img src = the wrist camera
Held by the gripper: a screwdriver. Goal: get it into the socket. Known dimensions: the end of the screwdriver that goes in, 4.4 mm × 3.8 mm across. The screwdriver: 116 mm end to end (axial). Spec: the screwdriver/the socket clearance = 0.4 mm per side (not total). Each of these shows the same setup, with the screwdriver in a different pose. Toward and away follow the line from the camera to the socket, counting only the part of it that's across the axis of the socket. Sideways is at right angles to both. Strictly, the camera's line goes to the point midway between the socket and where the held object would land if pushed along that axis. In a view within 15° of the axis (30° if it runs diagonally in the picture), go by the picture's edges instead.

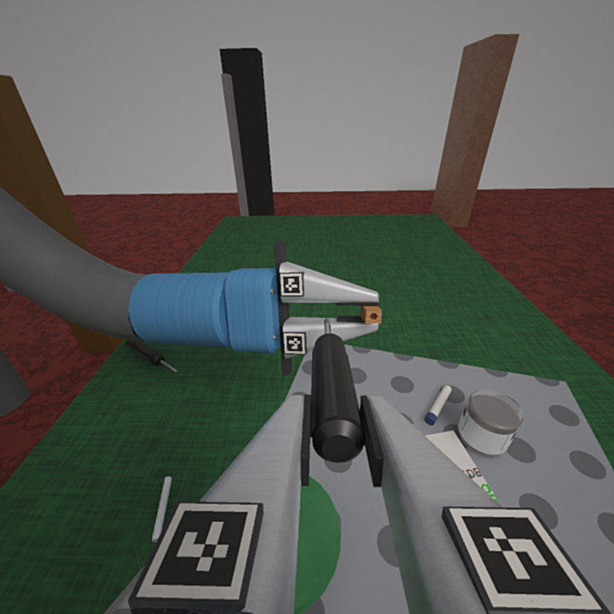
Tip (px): [326, 321]
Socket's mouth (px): [373, 316]

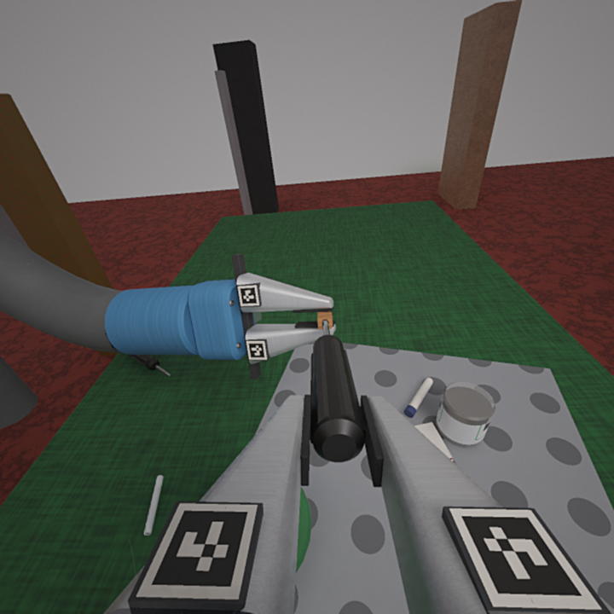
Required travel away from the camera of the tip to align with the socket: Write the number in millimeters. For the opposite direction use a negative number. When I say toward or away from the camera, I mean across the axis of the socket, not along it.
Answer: 3
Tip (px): [325, 323]
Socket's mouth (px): [325, 322]

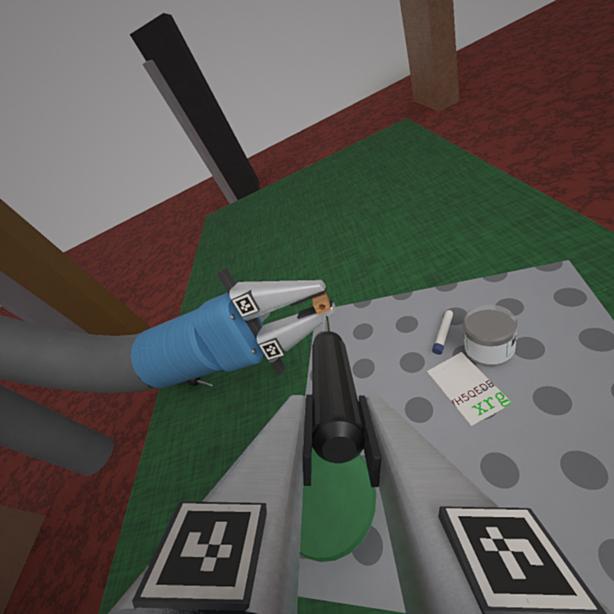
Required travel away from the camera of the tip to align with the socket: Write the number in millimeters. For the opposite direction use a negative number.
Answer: 0
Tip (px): [325, 318]
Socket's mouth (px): [321, 307]

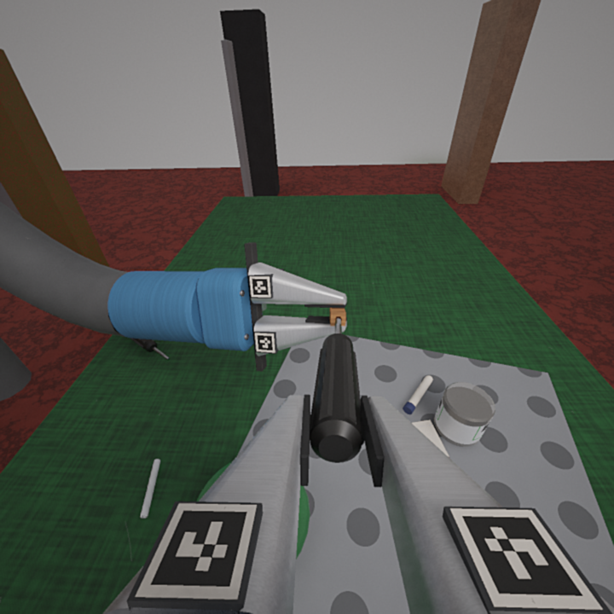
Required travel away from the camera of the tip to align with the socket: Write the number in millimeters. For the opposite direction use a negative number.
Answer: 1
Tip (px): [338, 321]
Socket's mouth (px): [338, 319]

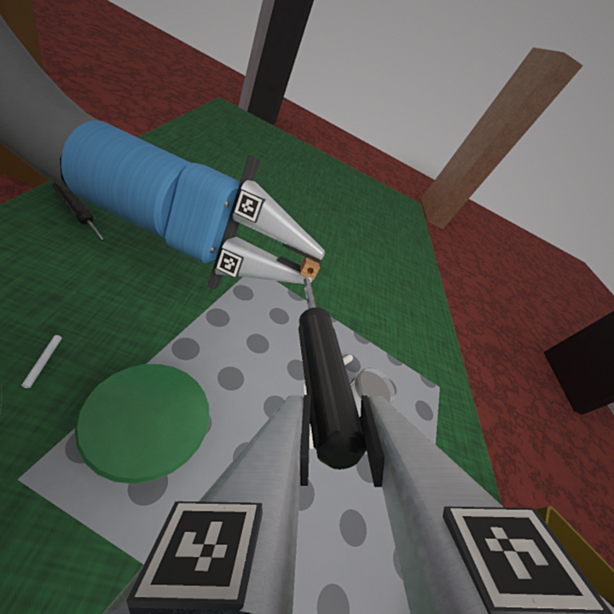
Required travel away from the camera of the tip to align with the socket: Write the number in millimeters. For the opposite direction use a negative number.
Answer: 1
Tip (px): [306, 280]
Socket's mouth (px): [310, 270]

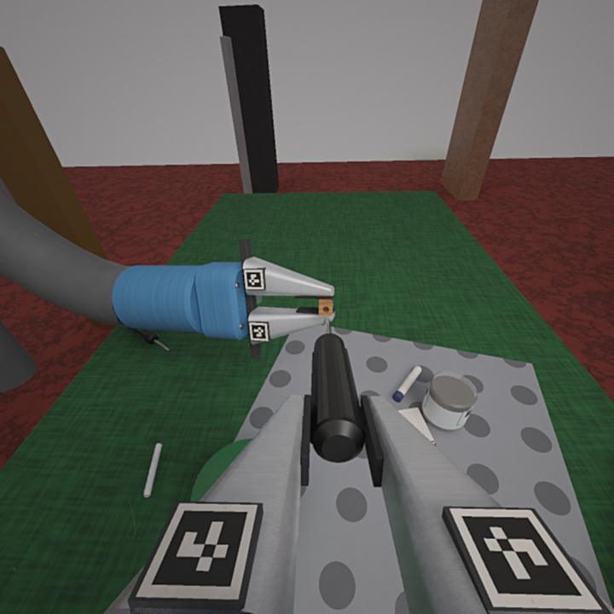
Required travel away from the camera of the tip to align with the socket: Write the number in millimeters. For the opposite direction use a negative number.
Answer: 0
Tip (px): [326, 321]
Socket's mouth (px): [325, 309]

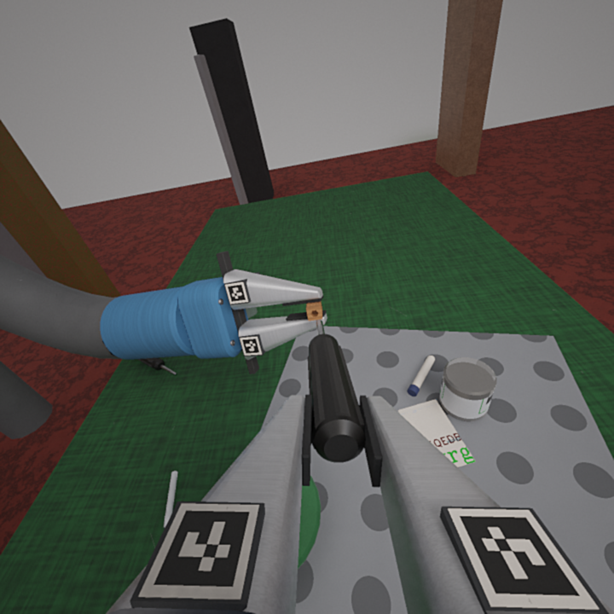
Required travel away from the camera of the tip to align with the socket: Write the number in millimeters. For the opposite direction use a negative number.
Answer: -2
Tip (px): [319, 322]
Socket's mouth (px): [314, 313]

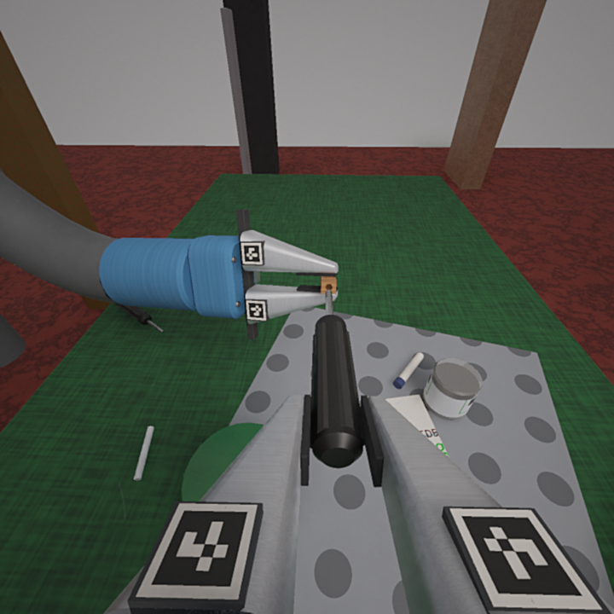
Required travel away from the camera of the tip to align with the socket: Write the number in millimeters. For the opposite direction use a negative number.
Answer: 1
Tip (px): [328, 292]
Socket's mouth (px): [328, 287]
